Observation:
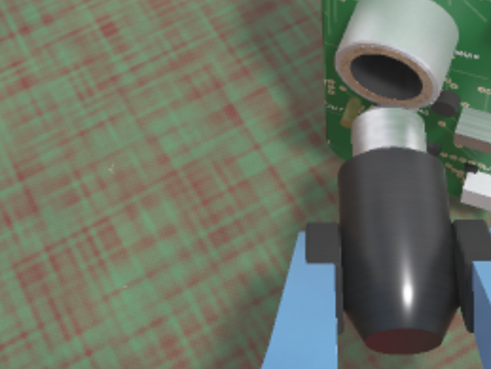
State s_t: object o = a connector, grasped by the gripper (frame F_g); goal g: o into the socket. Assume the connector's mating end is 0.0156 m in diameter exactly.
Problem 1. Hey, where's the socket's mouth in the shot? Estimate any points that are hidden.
x=386, y=77
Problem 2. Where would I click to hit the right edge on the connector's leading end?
x=411, y=118
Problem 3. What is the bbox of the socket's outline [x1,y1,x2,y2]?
[350, 53, 422, 100]
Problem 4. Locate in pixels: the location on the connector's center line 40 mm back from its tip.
x=399, y=292
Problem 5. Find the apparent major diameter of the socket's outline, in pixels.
76 px
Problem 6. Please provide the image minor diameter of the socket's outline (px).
41 px
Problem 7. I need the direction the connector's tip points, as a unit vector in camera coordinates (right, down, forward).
[0.02, -0.81, 0.59]
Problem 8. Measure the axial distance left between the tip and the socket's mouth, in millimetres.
5.6 mm
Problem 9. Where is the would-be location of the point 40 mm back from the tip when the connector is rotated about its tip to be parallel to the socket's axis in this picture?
x=326, y=280
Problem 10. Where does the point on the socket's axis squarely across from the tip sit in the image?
x=378, y=97
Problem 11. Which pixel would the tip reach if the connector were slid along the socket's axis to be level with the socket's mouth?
x=394, y=96
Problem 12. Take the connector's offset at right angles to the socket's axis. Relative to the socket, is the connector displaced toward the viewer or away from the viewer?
Away from the viewer
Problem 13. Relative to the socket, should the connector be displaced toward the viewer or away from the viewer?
Toward the viewer
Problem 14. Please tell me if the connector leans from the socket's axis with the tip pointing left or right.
Left
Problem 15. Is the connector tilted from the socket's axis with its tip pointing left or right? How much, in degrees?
Left, 21°
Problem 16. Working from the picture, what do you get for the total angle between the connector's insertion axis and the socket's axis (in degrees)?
21°
